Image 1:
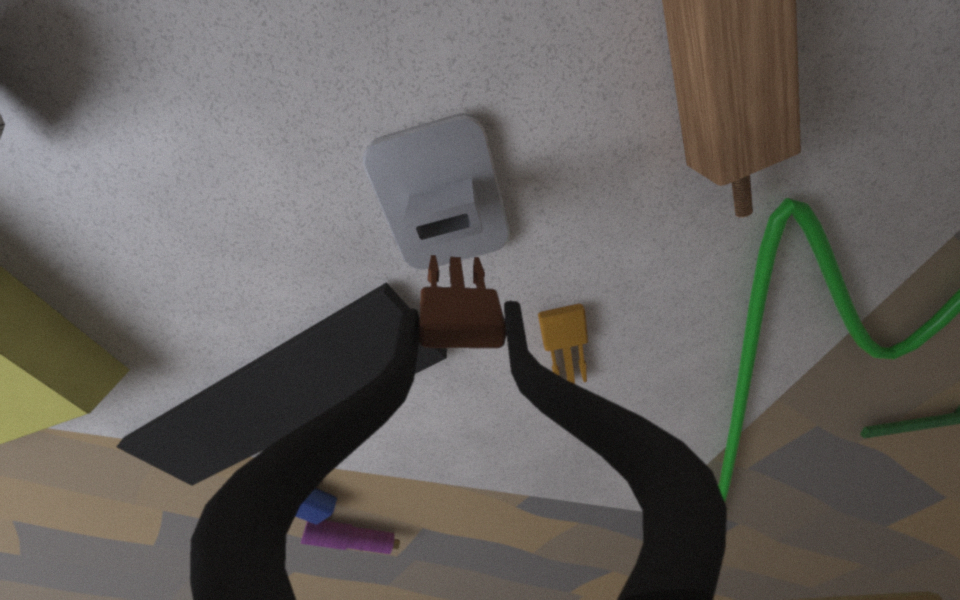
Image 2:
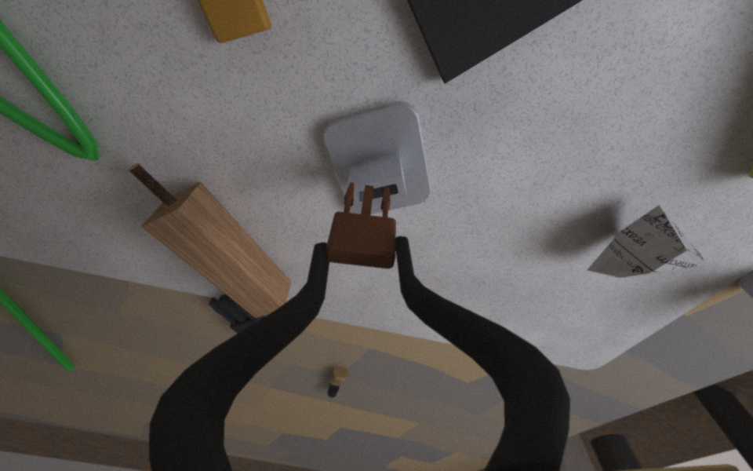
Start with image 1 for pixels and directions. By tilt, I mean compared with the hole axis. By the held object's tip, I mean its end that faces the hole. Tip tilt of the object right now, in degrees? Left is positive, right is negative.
+3°
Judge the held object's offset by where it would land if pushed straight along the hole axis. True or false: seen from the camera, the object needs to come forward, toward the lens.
True
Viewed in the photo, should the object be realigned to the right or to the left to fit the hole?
Left
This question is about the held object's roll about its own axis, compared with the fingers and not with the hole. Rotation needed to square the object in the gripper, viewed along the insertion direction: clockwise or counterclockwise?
Counterclockwise
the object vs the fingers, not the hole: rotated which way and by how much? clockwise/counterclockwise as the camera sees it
clockwise, 11°
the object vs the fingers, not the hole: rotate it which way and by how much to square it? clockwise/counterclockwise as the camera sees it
counterclockwise, 11°
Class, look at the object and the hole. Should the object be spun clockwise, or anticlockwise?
anticlockwise
